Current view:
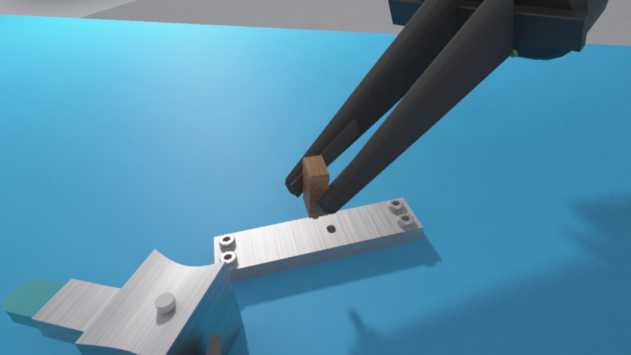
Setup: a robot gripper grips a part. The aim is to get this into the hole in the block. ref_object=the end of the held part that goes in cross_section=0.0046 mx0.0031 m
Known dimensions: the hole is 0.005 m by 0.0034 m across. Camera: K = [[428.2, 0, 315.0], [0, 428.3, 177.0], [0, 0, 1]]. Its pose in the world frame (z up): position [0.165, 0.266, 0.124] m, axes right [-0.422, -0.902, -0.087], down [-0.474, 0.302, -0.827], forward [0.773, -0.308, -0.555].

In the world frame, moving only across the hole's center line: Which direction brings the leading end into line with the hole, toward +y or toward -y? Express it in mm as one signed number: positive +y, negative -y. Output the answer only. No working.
-7
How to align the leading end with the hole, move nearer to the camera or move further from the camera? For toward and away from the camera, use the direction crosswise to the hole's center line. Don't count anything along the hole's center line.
further
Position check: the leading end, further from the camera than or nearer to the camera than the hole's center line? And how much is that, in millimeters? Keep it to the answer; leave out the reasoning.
nearer, 4 mm
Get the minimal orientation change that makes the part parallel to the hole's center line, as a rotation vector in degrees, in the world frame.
[-2, 9, 0]
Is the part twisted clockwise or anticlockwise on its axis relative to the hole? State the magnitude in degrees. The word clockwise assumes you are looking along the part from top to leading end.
Unclear from this view: somewhere between 20.0° clockwise and 13.0° anticlockwise. A closer look or another angle would help.
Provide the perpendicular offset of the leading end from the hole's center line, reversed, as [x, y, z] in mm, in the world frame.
[1.2, -7.2, 0.0]
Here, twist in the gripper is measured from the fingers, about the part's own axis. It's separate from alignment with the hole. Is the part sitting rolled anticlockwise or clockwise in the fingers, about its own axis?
clockwise
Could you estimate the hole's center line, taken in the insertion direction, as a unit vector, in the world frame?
[0.00, 0.00, -1.00]
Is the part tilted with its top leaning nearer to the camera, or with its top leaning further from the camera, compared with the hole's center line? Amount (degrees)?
nearer, 7.2°
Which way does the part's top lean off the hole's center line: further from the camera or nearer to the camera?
nearer
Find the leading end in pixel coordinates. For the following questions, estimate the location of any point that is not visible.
(314, 215)
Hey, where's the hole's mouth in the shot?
(331, 228)
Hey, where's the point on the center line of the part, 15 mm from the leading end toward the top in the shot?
(315, 187)
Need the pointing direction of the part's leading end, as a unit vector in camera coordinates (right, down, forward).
[-0.02, 0.76, 0.65]
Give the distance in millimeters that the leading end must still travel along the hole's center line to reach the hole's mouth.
11 mm
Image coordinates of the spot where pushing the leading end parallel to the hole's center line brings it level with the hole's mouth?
(317, 236)
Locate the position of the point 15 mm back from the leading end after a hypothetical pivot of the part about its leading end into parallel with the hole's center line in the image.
(311, 184)
